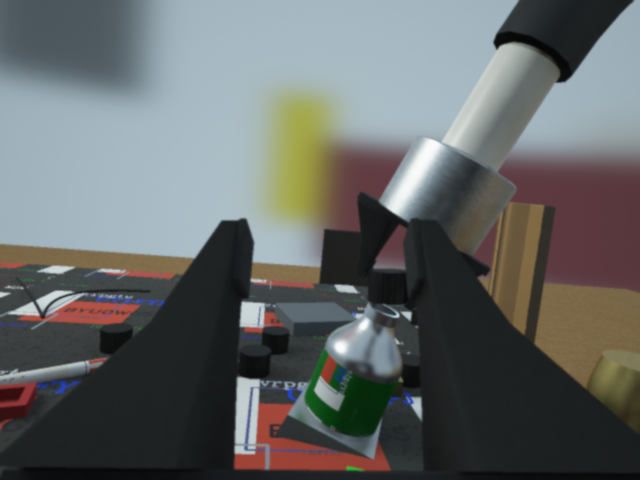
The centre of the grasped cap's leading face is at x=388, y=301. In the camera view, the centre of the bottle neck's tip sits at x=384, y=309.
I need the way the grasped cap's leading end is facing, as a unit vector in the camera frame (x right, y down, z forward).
[-0.01, 1.00, 0.04]
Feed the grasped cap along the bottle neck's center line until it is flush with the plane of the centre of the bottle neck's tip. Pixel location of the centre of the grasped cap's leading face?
x=384, y=309
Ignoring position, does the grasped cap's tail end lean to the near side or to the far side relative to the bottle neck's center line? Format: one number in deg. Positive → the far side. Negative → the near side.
2.9
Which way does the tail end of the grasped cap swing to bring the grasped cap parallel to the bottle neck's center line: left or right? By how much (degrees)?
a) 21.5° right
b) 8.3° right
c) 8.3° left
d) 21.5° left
a
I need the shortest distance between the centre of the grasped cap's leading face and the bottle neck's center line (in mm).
0.5
